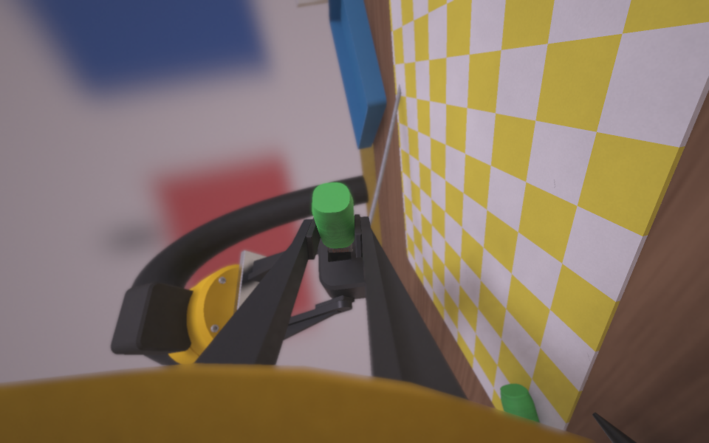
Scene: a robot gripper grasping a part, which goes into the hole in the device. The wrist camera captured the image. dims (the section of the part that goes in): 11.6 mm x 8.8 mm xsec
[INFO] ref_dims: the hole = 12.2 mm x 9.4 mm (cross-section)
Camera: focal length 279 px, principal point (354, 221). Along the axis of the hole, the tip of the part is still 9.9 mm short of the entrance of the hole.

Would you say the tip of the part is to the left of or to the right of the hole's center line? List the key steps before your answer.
Tip at (340, 246), hole at (339, 254)
Gap along the axis ≈ 9.9 mm
Pushed straight in, it lands at (343, 253)
Its miss has a component of 3.9 px right
Scale that way ≈ 1.9 px/mm
Offset = 3.9 / 1.9 = 2.1 mm
=> right

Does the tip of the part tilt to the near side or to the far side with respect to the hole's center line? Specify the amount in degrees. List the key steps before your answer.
If it were straight, the part would be seen about 26° from end-on
It's seen about 22° from end-on
Its back end leans 26 - 22 = 4° to the near side, so its tip points to the far side
=> 4 deg to the far side

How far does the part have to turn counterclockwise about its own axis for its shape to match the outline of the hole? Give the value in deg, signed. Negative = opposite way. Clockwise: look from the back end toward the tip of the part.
3

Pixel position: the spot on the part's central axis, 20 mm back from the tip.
(337, 228)

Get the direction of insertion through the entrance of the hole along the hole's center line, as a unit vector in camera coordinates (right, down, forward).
[0.09, 0.50, 0.86]

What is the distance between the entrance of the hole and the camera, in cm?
14.8 cm

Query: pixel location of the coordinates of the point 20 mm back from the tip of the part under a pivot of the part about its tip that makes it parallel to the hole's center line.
(334, 226)

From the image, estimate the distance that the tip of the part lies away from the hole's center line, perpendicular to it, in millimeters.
2.1
